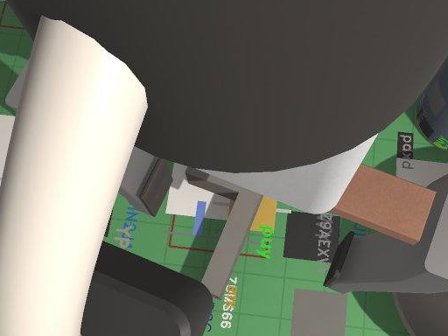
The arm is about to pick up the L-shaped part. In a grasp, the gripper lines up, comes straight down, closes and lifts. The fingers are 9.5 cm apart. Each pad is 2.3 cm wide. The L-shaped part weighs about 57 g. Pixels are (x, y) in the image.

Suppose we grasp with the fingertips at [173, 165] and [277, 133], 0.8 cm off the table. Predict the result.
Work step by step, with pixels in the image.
Way in: clear.
The fingers overlap it by 1.6 cm from their tips.
They meet a corner or a slope.
That's too steep for friction to hold.
Answer: It slips out as the fingers close.
